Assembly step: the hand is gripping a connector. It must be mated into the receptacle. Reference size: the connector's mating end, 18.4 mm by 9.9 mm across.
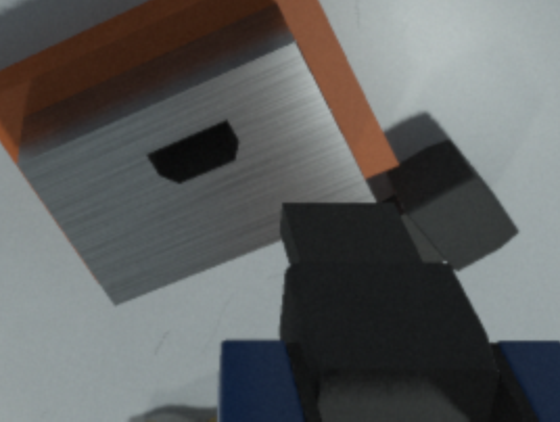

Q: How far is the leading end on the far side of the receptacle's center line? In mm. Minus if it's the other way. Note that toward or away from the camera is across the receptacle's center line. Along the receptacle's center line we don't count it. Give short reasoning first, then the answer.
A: Leading end at [334, 225], receptacle at [196, 155]
Gap along the axis ≈ 32.4 mm
Pushed straight in, it lands at [291, 112]
Its miss has a component of 18.7 px to the near side
Scale that way ≈ 4.0 px/mm
Offset = 18.7 / 4.0 = 4.7 mm
=> -4.7
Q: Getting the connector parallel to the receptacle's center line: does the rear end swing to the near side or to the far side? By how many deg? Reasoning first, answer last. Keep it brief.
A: Leading end at [334, 225]
30 mm back along its center line: [394, 383]
If it were straight, that would be at [394, 383]
The difference has a component of 0.0 px to the far side
At about 5.24 px/mm, that's 0.0 / 5.24 = 0.0 mm
Its rear end leans asin(0.0 / 30) = 0° that way
=> 0°
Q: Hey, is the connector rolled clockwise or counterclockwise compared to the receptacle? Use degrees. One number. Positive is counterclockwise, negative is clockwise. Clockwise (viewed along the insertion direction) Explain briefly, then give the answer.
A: Across its leading end, its midline runs from [279, 225] to [389, 225]
Matched to the receptacle, that would run from [283, 245] to [386, 205]
So it's rolled about 28° clockwise
=> -28
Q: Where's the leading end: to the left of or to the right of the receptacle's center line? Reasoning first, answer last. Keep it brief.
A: Leading end at [334, 225], receptacle at [196, 155]
Gap along the axis ≈ 32.4 mm
Pushed straight in, it lands at [291, 112]
Its miss has a component of 102.8 px right
Scale that way ≈ 4.88 px/mm
Offset = 102.8 / 4.88 = 21.1 mm
=> Right
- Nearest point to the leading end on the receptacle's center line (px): [218, 272]
